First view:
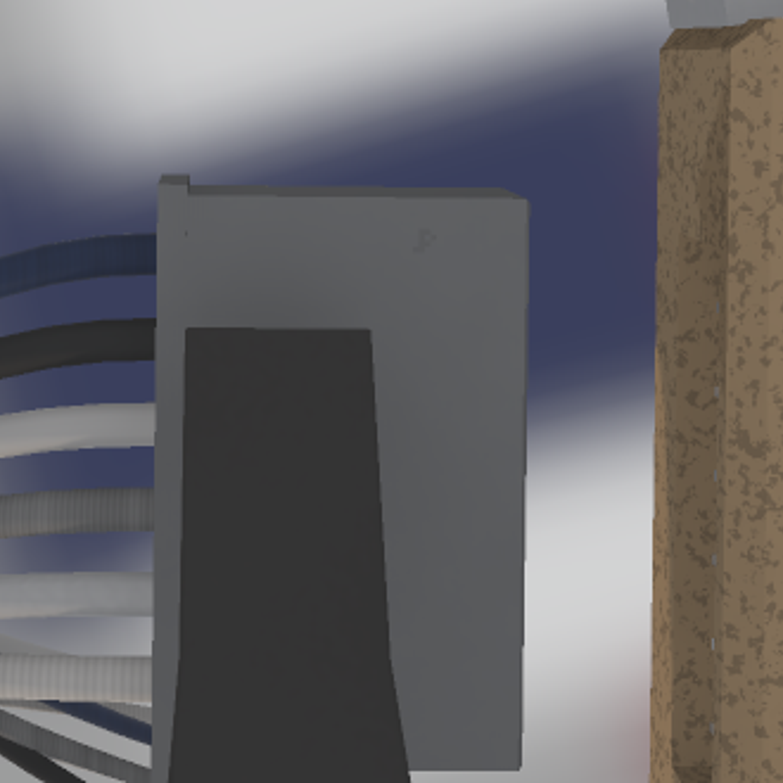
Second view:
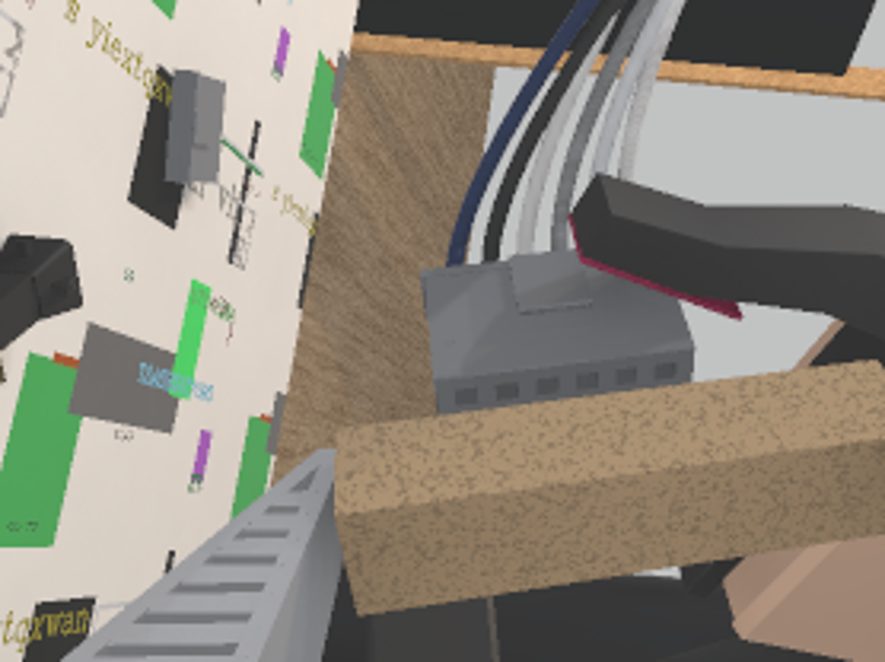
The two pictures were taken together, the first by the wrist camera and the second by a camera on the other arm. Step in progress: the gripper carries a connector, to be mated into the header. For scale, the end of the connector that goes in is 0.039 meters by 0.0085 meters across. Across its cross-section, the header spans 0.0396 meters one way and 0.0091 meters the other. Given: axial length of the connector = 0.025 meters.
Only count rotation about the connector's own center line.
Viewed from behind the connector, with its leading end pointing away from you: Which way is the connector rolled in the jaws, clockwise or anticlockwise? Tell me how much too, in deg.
31° clockwise

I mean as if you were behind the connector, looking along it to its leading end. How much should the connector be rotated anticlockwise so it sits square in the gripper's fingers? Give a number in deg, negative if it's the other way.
31

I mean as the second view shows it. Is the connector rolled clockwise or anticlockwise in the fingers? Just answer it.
anticlockwise
